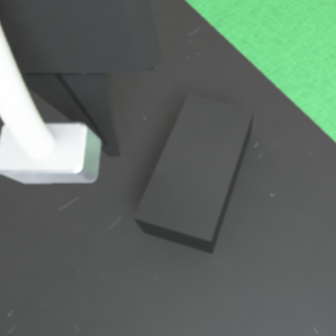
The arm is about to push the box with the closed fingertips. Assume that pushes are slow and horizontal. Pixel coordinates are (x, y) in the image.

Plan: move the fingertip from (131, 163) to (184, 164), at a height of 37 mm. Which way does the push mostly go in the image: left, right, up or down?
right

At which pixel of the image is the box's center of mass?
(200, 170)

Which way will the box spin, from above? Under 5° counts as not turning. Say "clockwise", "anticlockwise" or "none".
none
